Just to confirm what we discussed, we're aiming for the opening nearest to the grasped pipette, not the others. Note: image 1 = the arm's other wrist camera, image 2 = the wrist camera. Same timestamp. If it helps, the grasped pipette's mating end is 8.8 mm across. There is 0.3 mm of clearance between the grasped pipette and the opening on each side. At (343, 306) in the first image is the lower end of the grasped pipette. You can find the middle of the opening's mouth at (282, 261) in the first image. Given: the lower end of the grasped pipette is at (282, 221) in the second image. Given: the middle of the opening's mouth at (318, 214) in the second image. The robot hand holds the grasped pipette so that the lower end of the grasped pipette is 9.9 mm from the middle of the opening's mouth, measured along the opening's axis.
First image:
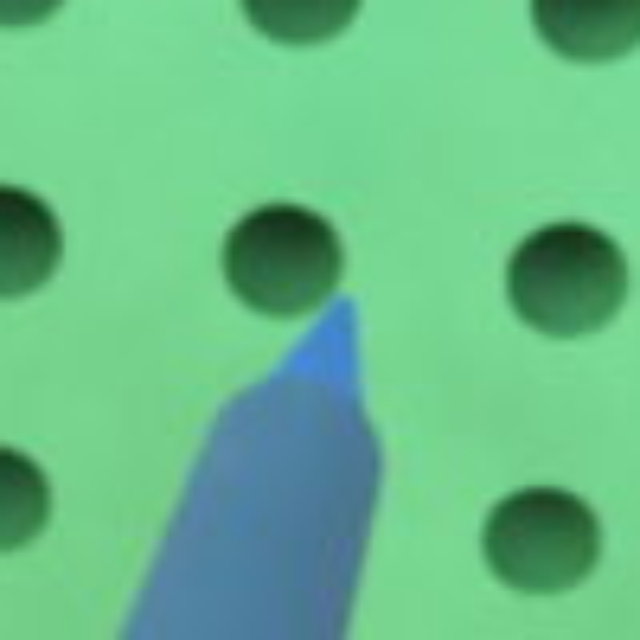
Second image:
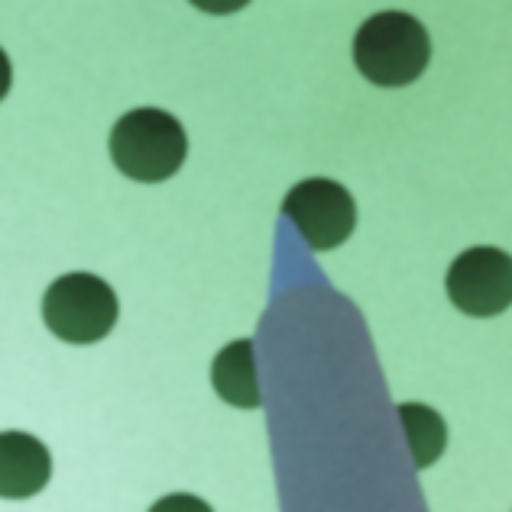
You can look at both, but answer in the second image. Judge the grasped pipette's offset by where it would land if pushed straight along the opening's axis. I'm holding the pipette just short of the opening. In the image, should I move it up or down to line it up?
down

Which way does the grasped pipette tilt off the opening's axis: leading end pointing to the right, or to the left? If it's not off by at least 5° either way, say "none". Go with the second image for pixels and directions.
none

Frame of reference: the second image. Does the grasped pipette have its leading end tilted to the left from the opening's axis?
yes
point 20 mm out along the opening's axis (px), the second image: (323, 257)
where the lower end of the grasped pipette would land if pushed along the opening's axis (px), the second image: (282, 201)
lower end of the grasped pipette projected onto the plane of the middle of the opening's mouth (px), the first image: (342, 262)
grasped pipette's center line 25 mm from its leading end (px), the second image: (302, 303)

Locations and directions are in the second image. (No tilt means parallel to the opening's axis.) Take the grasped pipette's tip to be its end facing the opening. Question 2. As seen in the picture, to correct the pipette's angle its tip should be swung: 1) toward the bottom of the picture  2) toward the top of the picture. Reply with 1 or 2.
1

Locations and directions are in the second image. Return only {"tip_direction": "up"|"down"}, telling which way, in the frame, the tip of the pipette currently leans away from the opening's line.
{"tip_direction": "up"}
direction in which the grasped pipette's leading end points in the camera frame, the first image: [0.19, -0.21, 0.96]
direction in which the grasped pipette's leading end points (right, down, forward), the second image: [-0.14, -0.32, 0.94]
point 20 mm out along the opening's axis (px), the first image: (278, 354)
